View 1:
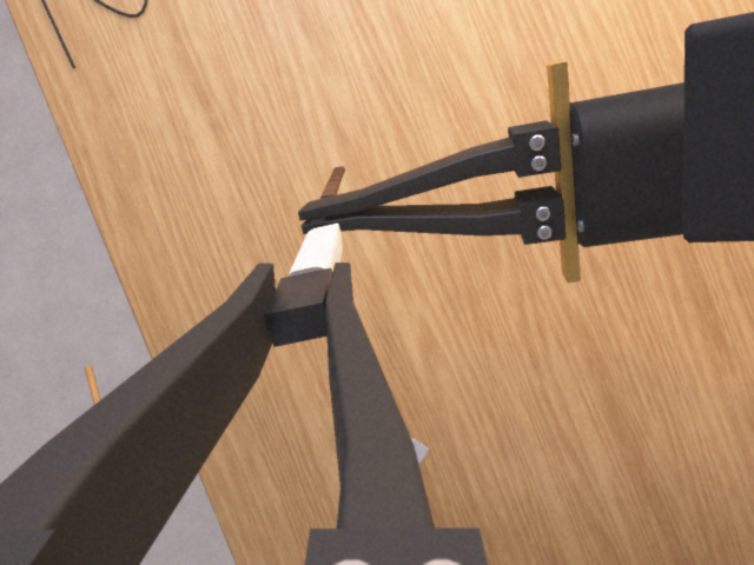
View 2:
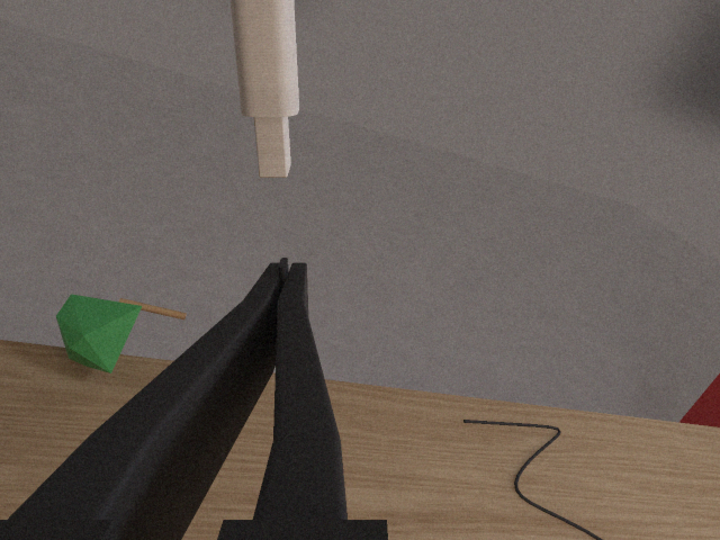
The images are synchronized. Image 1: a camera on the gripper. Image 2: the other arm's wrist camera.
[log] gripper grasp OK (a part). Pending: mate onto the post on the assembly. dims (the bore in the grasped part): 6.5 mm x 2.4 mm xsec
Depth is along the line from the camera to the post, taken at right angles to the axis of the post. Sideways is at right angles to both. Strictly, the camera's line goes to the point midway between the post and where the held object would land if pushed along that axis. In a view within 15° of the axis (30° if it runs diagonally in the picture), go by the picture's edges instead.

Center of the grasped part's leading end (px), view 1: [327, 233]
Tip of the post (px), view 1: [317, 222]
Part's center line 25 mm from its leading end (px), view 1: [321, 253]
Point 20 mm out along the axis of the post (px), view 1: [312, 234]
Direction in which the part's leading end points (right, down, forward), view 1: [0.00, -0.35, 0.94]
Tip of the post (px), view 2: [283, 262]
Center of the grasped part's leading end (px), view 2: [275, 171]
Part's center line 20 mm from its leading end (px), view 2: [268, 77]
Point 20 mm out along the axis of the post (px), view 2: [277, 188]
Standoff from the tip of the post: 26.2 mm
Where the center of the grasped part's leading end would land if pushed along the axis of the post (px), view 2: [283, 274]
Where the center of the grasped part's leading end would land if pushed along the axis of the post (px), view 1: [332, 217]
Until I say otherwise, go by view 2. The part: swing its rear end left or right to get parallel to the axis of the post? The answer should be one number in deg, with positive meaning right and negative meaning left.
0
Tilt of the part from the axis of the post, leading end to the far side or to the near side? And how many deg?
0 degrees
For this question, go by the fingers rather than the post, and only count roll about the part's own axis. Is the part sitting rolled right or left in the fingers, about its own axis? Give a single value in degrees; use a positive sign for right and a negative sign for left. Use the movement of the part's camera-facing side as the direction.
12
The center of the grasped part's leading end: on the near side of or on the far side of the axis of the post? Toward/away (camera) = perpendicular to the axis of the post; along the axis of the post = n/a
Near side
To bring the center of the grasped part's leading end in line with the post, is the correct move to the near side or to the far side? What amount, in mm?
Far side, 7.0 mm
